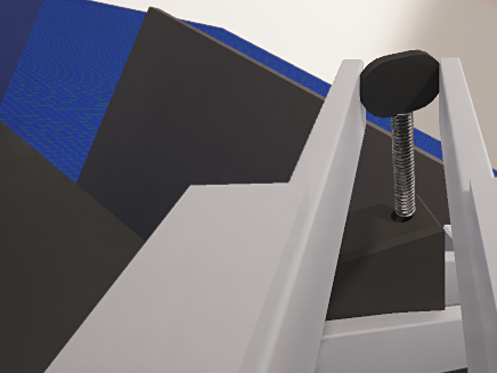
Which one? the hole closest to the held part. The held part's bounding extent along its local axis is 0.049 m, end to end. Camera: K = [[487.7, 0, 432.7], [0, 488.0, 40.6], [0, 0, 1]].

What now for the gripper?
Tilt the held part's rear end 6.5° away from the camera, pivoting on its tip. Shift the held part 1.0 mm left and 2.6 mm away from the camera. Then guide it straight in.
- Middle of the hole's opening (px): (401, 215)
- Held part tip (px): (405, 210)
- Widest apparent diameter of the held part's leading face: 20 px
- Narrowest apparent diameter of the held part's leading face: 14 px
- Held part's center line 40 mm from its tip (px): (401, 85)
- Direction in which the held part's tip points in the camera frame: [0.01, 0.92, 0.38]
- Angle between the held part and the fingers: 83.5°
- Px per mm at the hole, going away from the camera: 2.1
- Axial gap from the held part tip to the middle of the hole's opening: 3.5 mm
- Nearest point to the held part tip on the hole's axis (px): (401, 204)
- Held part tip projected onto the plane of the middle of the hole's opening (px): (405, 220)
